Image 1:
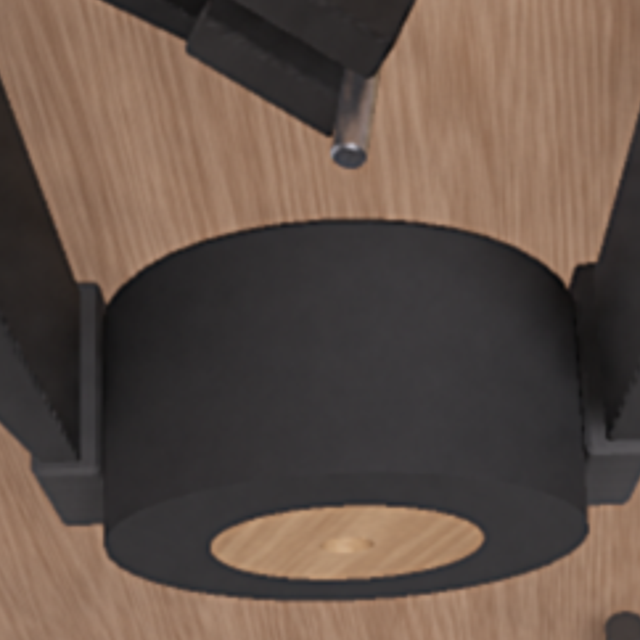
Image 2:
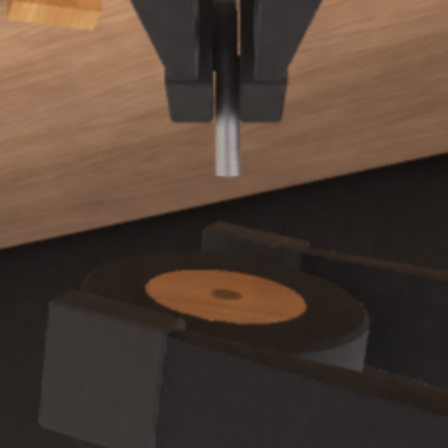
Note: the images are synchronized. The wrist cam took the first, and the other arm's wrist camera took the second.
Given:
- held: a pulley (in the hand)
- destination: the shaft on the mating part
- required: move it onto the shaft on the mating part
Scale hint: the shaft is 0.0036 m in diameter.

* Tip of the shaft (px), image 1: (348, 158)
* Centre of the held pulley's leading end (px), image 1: (338, 316)
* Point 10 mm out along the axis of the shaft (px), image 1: (334, 244)
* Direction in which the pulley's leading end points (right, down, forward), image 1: [-0.04, -0.97, 0.25]
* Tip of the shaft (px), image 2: (228, 177)
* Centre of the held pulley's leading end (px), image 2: (226, 294)
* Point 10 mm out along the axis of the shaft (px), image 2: (229, 247)
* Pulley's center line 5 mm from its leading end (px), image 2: (222, 327)
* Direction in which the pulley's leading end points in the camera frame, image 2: [0.12, -0.97, -0.23]
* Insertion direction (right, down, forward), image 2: [-0.02, -1.00, 0.00]
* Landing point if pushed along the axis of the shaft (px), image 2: (224, 178)
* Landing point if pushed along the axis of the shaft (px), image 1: (361, 168)

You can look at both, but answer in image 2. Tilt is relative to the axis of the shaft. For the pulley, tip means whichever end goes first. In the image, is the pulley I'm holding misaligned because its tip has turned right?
Yes

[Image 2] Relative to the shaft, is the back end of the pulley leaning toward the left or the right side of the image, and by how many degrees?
Toward the left side, 8 degrees

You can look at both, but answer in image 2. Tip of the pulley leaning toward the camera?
Yes

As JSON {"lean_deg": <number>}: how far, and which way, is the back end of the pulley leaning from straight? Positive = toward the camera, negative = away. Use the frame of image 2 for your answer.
{"lean_deg": -14}

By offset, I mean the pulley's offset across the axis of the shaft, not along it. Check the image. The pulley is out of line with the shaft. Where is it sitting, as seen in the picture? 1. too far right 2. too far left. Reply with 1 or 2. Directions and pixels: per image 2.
2

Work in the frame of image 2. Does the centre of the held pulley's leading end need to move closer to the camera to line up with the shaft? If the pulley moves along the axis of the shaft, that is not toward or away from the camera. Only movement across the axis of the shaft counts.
Yes

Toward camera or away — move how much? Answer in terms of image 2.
1.6 mm toward the camera.

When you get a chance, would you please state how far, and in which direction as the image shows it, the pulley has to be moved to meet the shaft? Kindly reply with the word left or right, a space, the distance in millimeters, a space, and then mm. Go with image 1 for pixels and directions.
left 1.4 mm

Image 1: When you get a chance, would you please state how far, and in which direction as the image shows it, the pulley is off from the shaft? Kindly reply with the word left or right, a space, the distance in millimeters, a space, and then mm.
right 1.4 mm

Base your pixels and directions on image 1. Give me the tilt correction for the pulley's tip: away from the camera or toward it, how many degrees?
Away from the camera, 12°

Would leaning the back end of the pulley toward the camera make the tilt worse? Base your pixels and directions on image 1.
No
